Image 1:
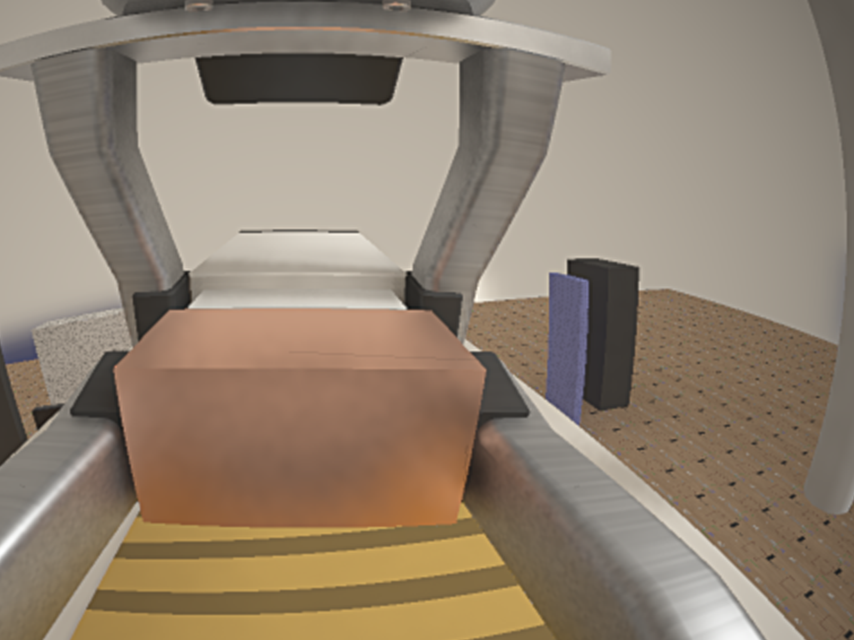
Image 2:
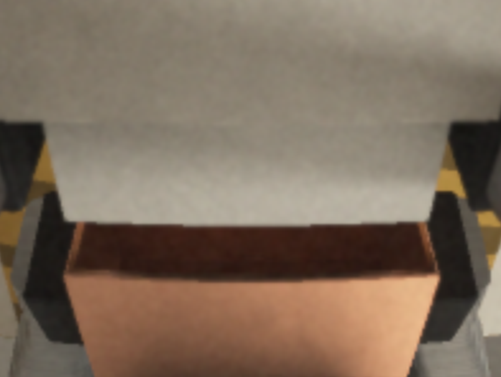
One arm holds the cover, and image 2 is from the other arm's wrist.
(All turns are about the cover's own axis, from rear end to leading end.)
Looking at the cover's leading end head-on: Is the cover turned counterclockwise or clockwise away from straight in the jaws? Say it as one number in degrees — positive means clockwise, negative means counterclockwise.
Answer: 0
